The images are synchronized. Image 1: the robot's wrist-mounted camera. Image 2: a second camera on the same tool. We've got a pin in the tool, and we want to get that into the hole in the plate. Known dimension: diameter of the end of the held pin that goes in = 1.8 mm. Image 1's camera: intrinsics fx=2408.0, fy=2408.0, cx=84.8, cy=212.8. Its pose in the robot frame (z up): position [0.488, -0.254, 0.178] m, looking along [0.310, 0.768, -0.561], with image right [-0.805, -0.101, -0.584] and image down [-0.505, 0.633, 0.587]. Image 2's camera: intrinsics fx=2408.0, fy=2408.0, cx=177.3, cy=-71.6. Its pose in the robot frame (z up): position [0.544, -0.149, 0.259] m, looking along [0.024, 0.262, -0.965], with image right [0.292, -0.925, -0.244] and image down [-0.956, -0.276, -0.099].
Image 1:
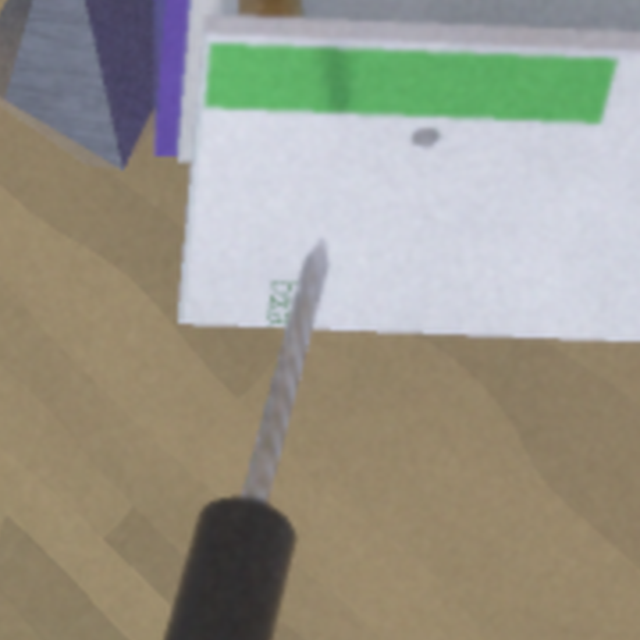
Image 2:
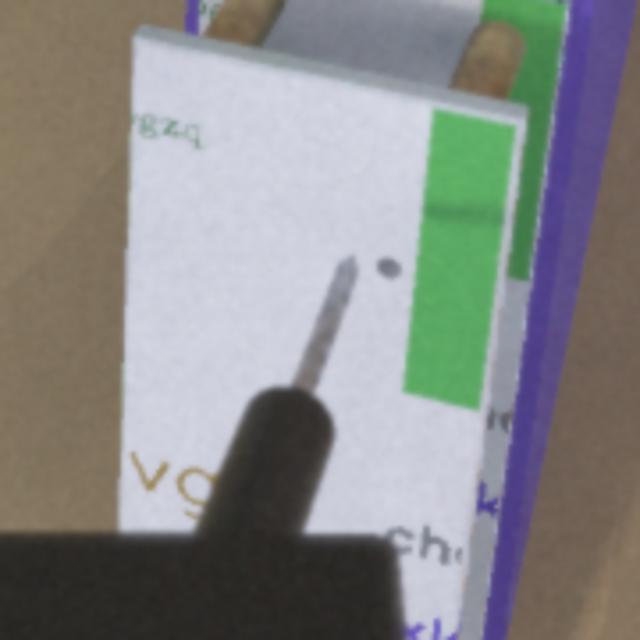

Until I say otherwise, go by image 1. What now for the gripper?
Tilt the pin's rear end 12° right and 7° farther from the camera, pivoting on its leading end. Move the pin 8 mm right. Then guide it straight in.
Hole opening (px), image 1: (426, 138)
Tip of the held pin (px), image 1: (322, 239)
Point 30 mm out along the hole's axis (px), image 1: (457, 458)
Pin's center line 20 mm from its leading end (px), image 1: (271, 435)
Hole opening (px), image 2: (388, 269)
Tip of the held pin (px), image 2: (353, 256)
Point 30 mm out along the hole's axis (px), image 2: (287, 507)
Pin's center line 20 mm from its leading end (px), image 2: (310, 371)
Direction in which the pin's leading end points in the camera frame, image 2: [0.22, -0.28, 0.93]
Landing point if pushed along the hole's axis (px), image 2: (383, 187)
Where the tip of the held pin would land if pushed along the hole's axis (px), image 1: (317, 144)
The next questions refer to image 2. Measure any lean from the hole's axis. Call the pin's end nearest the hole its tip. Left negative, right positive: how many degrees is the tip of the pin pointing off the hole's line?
-2°
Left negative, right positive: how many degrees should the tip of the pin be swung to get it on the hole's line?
2°
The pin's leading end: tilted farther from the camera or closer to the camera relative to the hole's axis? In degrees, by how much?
14° farther
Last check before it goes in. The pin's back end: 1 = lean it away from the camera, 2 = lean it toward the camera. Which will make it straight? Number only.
1
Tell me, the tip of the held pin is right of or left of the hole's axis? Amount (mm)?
3 mm left
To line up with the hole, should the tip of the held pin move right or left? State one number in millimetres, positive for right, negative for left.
+3
